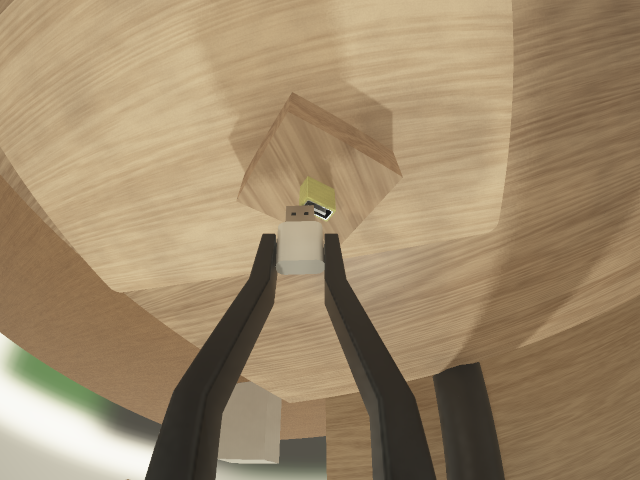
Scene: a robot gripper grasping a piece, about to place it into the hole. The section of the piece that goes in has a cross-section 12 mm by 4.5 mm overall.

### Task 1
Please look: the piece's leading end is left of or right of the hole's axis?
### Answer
left
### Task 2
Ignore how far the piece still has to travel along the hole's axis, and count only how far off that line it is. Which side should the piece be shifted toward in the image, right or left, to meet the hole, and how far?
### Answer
Right, 8 mm
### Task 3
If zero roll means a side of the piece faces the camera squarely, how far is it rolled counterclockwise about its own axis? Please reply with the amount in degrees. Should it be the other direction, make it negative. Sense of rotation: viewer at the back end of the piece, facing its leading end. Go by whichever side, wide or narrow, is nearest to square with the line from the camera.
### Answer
2
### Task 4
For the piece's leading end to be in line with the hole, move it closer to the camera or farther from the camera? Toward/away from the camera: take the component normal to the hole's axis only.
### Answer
farther
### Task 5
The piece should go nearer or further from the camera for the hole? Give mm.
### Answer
Further, 5 mm.
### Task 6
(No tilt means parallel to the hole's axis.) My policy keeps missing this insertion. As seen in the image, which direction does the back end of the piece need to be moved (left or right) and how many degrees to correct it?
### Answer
Left, 2 degrees
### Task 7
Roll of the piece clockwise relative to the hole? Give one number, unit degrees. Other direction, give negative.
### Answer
-32
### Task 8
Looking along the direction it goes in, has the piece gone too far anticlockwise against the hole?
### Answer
Yes
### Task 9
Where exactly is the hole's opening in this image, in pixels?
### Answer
[317, 210]
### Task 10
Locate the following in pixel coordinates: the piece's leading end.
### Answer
[300, 209]
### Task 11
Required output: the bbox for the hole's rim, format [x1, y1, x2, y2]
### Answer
[302, 200, 332, 219]
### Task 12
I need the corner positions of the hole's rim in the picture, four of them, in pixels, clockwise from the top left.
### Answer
[308, 200], [332, 211], [326, 219], [302, 208]
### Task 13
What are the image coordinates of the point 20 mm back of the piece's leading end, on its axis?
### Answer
[300, 242]
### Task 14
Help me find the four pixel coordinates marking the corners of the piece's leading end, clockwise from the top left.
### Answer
[285, 205], [313, 204], [314, 212], [286, 213]
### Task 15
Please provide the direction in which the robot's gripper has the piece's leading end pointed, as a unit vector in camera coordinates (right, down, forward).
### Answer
[-0.04, -0.70, 0.71]
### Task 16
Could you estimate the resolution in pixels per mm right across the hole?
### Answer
2.2
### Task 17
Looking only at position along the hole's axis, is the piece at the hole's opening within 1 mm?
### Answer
no
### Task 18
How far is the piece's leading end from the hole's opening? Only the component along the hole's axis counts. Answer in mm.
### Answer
6 mm
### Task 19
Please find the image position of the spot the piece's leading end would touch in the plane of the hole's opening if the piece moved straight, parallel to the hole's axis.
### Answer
[300, 201]
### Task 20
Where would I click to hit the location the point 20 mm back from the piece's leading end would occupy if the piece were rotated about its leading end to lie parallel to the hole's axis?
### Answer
[298, 241]
